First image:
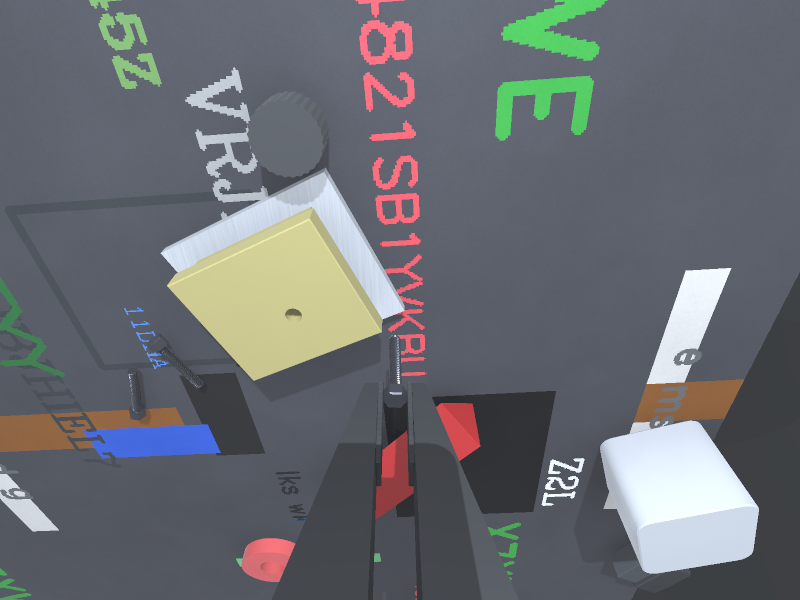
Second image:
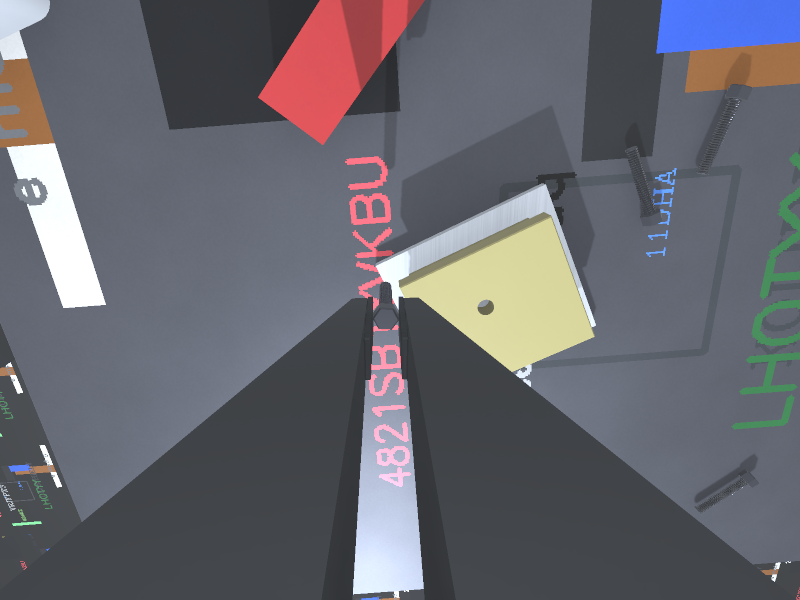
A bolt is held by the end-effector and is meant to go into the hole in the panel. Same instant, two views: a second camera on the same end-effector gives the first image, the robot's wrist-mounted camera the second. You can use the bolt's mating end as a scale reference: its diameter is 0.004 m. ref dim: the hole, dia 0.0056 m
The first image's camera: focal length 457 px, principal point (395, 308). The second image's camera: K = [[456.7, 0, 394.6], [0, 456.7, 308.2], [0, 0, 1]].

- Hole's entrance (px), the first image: (293, 315)
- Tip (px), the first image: (395, 339)
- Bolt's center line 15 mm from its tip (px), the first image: (395, 370)
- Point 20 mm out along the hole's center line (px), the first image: (281, 355)
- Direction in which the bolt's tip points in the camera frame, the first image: [0.00, -0.58, 0.81]
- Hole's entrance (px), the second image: (485, 307)
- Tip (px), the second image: (385, 287)
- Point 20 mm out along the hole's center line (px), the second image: (500, 331)
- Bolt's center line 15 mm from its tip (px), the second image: (385, 302)
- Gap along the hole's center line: 2 mm
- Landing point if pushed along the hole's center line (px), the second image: (385, 284)
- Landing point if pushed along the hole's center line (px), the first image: (395, 335)

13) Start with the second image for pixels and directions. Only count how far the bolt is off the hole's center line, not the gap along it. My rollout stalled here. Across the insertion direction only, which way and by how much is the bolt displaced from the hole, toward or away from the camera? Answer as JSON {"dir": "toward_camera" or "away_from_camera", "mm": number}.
{"dir": "toward_camera", "mm": 19}

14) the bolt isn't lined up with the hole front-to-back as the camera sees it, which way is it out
forward, toward the camera

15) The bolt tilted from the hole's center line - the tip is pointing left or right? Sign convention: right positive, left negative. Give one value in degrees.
0.0

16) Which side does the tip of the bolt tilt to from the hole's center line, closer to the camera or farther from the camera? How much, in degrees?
0.0°

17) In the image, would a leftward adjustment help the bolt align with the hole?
No

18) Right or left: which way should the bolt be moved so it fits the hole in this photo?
right
